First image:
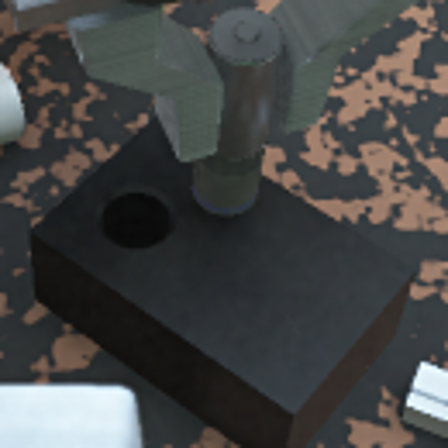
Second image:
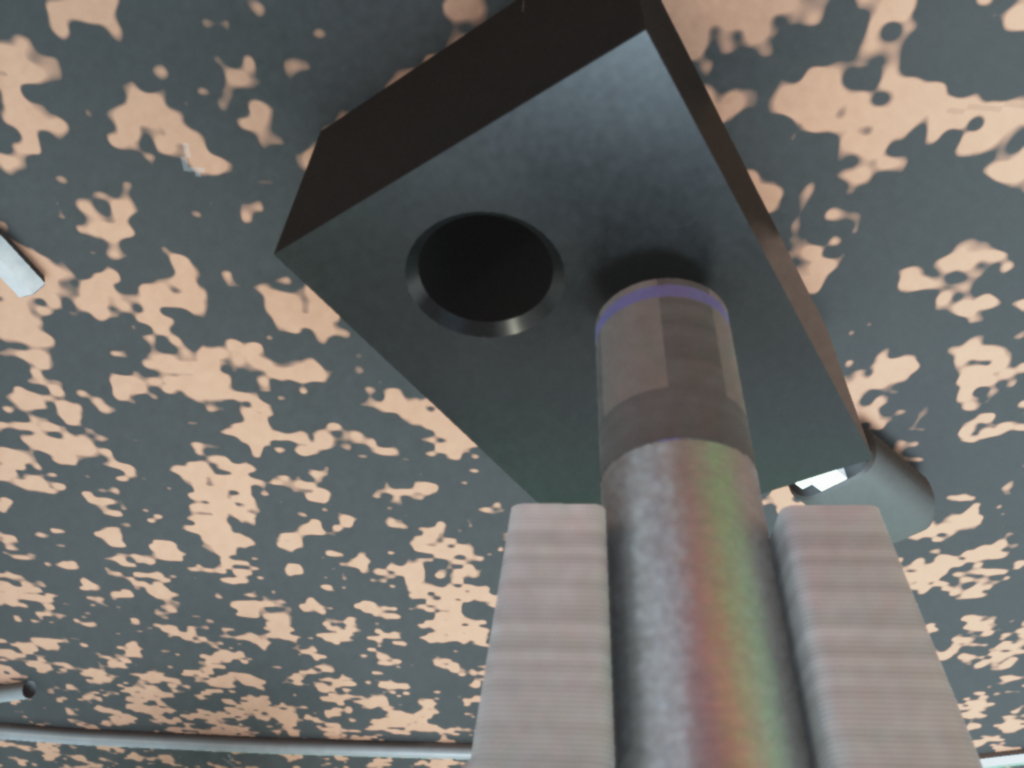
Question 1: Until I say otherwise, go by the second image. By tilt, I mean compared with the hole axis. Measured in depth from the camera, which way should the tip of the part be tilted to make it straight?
Away from the camera

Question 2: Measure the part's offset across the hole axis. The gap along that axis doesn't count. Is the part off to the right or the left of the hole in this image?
The right

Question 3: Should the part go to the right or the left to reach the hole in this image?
The left

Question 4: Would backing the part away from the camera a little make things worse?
Yes

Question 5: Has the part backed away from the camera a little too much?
Yes
